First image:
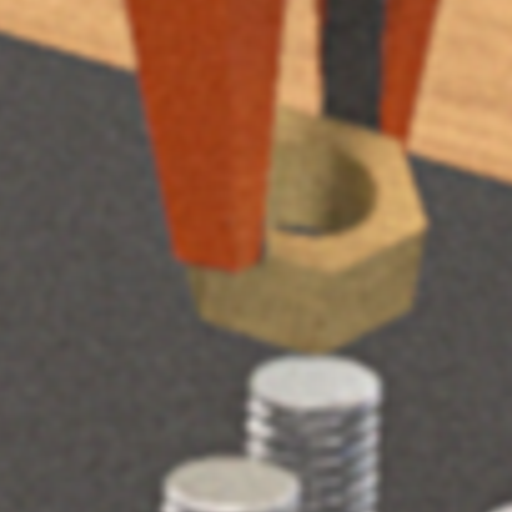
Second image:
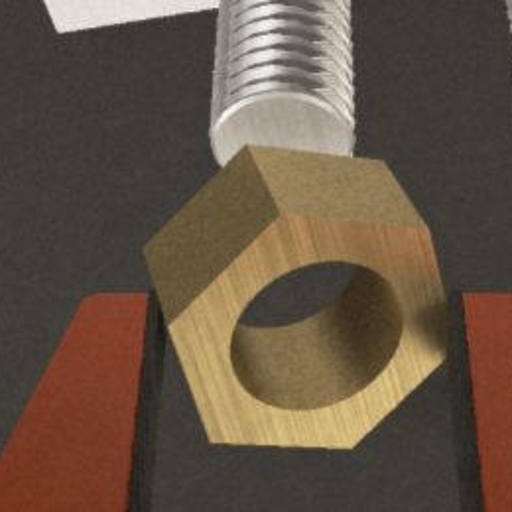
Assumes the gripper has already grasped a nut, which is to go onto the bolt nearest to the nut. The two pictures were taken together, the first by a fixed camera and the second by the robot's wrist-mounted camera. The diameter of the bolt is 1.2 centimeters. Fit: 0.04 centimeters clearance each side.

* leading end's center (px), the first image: (292, 273)
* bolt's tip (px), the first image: (315, 380)
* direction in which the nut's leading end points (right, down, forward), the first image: [-0.12, 0.65, 0.75]
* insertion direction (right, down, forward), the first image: [-0.03, 0.89, 0.46]
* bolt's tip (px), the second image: (282, 146)
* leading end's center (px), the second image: (280, 259)
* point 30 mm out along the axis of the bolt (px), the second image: (276, 472)
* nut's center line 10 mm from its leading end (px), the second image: (317, 336)
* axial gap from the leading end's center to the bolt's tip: 9.6 mm
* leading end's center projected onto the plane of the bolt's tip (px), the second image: (282, 169)
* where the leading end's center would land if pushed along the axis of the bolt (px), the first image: (289, 374)

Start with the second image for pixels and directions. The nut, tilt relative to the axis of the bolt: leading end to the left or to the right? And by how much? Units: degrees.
15° left

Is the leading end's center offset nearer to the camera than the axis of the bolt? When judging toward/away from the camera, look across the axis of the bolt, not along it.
no

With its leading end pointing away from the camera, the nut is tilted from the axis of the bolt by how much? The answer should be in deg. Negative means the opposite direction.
+16
